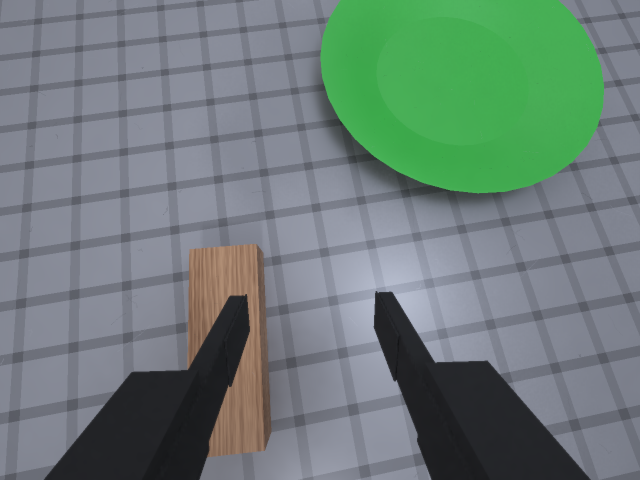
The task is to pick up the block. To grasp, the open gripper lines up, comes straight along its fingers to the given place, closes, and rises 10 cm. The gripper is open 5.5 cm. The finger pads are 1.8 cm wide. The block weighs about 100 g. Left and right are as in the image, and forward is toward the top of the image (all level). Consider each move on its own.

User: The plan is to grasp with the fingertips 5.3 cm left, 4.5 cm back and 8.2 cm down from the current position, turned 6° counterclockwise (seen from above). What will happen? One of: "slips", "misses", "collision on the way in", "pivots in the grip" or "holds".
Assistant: holds

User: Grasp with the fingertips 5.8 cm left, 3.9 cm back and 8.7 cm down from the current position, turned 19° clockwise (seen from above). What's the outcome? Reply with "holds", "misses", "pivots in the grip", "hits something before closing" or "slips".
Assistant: hits something before closing

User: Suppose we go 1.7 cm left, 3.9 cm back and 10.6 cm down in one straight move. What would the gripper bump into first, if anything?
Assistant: The block
